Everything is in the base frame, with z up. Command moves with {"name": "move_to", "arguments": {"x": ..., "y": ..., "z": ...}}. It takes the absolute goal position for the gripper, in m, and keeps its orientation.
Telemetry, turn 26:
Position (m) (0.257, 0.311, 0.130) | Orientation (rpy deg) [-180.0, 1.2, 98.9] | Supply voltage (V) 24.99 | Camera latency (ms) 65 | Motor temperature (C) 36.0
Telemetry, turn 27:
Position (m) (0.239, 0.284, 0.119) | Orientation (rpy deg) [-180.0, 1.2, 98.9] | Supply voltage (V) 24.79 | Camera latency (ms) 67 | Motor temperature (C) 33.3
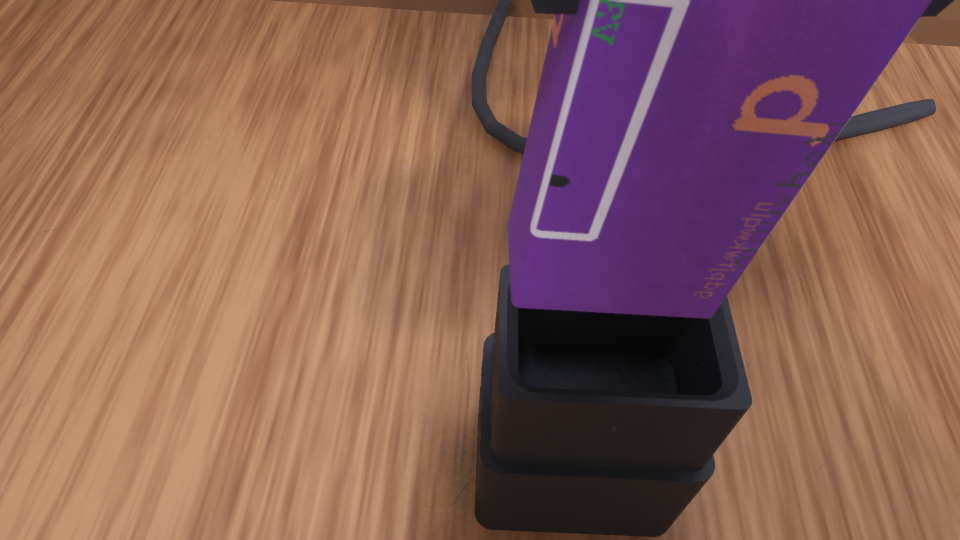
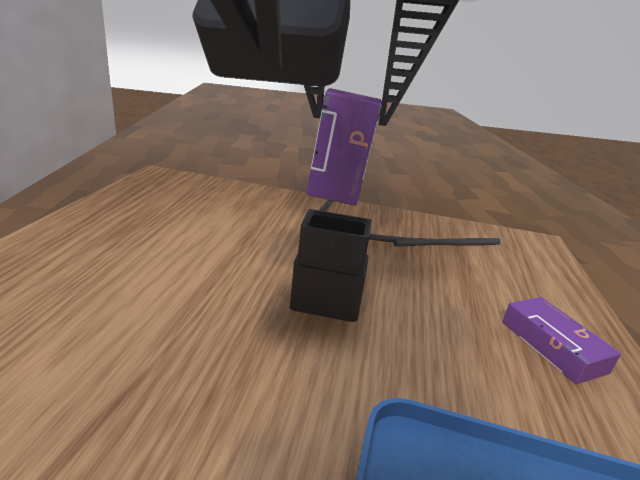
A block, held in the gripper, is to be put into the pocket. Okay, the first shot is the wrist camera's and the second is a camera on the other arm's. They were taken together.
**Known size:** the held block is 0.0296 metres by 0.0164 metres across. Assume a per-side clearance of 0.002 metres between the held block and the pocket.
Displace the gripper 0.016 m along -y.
{"name": "move_to", "arguments": {"x": 0.239, "y": 0.268, "z": 0.119}}
